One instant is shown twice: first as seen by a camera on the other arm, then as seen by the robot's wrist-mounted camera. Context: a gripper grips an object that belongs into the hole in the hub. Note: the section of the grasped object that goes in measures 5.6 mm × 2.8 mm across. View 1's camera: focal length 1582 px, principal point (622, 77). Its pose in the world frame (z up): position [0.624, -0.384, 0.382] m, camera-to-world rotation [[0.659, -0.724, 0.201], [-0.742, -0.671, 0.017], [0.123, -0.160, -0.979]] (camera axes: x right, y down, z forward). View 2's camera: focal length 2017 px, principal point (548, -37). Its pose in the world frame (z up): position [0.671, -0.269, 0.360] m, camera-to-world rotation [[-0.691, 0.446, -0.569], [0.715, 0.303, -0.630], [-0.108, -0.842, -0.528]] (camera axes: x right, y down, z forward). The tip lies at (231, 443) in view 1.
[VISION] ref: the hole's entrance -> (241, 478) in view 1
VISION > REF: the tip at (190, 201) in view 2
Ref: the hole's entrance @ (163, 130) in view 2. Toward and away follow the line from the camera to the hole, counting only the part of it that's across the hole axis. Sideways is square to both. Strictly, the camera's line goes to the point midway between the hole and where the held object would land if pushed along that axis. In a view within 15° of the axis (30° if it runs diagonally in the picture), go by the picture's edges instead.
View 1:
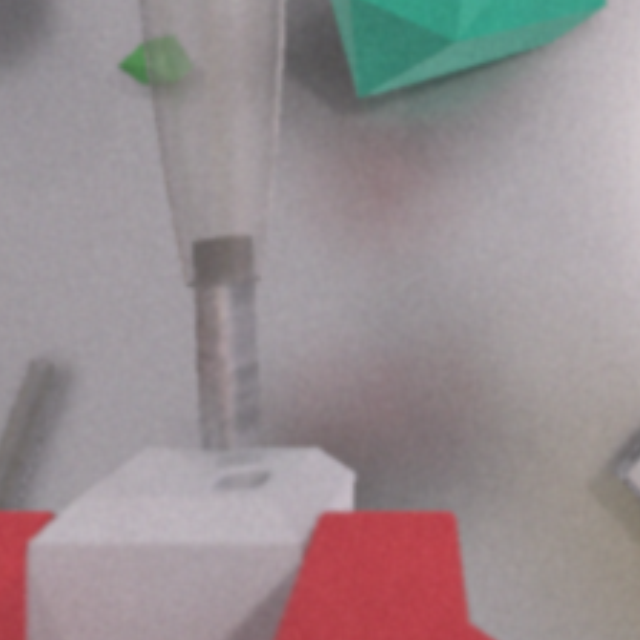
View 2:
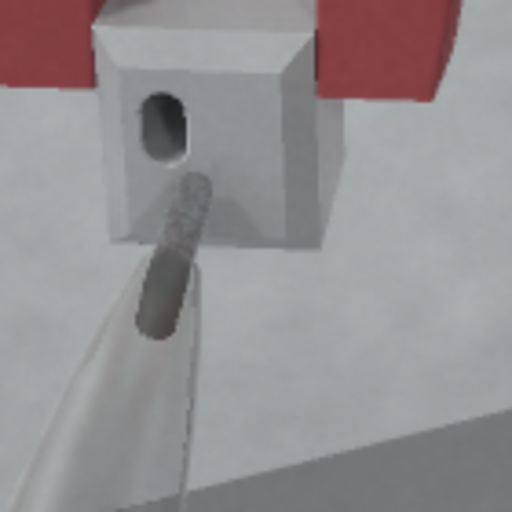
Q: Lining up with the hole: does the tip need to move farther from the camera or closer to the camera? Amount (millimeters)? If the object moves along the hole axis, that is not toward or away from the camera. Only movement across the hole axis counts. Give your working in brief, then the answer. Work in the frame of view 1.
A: View 1: tip at (231, 443), hole at (241, 478)
View 2: tip at (190, 201), hole at (163, 130)
Let g be the gap along the axis, d the offset away from view 1's camera, and s the offset to the right in view 1
s ≈ -0.7 mm
In view 1 it looks 2.4 mm out along the axis: 0.97 g + 0.22 d = 2.4
In view 2 it looks 4.0 mm across the axis (right is positive): 0.61 d - 0.79 s = 4.0
Solving: g = 1.2 mm, d = 5.7 mm
So: 5.7 mm closer

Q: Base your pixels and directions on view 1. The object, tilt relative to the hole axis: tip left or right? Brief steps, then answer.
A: Tip at (231, 443)
20 mm back along its center line: (219, 154)
If it were straight, that would be at (232, 154)
The difference has a component of 13.0 px left
At about 14.81 px/mm, that's 13.0 / 14.81 = 0.9 mm
Its back end leans asin(0.9 / 20) = 3° that way, so its tip points right
So: Right

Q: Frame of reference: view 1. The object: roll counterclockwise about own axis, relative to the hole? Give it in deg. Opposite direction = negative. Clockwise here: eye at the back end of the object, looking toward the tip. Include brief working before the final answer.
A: Across its tip, its midline runs from (212, 442) to (249, 443)
Matched to the hole, that would run from (210, 443) to (251, 442)
So it's rolled about 14° clockwise
So: -14

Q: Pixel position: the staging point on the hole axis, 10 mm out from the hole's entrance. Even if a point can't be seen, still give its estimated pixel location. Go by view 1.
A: (241, 326)

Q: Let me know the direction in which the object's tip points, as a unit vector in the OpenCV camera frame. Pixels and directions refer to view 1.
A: [0.05, 1.00, -0.02]

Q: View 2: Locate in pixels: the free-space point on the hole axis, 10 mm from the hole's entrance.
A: (133, 198)

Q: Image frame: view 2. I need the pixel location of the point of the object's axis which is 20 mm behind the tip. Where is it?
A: (144, 356)

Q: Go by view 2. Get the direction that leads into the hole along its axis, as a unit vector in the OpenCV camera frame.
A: [0.04, -0.41, 0.91]

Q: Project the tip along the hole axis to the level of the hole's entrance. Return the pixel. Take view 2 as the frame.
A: (193, 193)

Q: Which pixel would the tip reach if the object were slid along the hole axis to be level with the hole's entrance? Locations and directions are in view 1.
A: (231, 459)

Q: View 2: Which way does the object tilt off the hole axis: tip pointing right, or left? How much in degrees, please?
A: 2° left

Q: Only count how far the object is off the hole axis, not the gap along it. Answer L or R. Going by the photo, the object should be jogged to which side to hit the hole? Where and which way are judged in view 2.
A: L

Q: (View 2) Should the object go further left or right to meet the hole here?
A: left
